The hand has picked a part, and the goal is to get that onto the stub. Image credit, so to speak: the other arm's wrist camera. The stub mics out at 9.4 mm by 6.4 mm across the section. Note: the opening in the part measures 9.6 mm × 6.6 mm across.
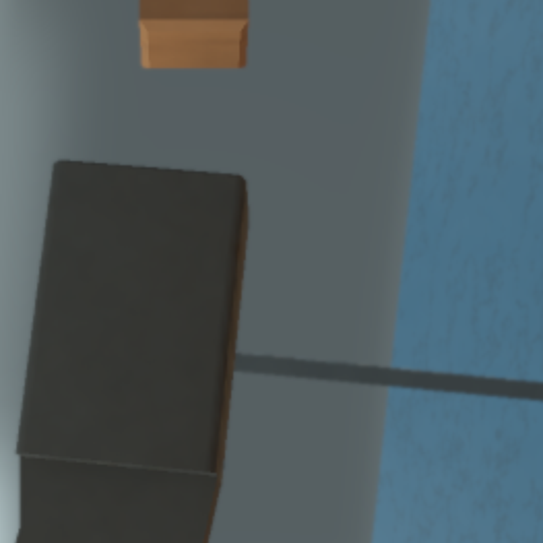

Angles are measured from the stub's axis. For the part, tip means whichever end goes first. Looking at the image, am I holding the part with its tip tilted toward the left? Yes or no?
No
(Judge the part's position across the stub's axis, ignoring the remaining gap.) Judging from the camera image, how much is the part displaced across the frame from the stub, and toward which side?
3 mm toward the left
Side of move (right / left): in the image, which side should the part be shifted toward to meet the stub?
Right
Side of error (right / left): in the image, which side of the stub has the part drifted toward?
Left
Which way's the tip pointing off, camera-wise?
Toward the camera.
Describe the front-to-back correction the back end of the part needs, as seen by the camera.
Leaning toward the camera
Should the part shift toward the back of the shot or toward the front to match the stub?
Toward the front
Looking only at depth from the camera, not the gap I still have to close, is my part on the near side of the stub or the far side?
It's on the far side.
